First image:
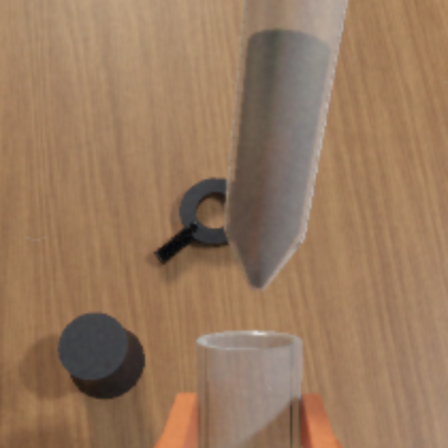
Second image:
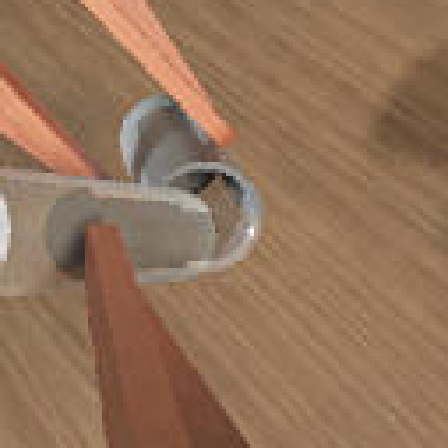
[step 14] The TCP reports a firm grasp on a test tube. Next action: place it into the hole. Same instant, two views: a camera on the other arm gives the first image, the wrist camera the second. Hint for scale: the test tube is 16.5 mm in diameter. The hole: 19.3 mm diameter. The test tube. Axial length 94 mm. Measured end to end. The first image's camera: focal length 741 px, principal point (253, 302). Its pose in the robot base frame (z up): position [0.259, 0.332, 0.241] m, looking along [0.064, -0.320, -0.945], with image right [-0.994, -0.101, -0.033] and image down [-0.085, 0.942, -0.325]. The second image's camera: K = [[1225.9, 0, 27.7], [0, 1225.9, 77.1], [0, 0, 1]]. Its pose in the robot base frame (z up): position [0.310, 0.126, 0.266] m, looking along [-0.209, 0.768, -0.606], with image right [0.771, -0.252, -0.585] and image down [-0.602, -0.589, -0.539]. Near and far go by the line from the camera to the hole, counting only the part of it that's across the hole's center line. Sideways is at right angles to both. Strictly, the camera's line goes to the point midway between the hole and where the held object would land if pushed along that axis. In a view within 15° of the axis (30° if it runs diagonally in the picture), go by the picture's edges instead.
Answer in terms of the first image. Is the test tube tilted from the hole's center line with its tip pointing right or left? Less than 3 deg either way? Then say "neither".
Left
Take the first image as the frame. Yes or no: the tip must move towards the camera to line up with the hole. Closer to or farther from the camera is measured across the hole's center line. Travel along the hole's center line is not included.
No
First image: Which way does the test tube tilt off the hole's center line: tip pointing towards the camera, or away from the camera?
Away
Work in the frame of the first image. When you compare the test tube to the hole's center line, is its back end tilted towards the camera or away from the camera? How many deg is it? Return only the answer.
34 deg towards
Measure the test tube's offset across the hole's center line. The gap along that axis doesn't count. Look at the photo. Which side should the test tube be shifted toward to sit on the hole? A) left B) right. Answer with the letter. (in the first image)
A
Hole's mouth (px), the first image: (249, 340)
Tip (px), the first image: (256, 285)
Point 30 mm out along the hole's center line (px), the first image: (249, 202)
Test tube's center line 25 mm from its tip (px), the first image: (270, 186)
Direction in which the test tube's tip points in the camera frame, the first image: [-0.10, 0.75, 0.66]
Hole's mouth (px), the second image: (204, 217)
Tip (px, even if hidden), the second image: (197, 235)
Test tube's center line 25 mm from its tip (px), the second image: (151, 234)
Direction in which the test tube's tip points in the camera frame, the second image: [0.44, 0.12, 0.89]
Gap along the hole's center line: 12.5 mm
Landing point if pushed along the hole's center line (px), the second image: (187, 212)
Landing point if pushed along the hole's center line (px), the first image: (256, 342)
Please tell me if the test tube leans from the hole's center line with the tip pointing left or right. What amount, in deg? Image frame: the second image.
16 deg right
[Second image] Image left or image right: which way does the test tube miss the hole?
Image left
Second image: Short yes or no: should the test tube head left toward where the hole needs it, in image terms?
No
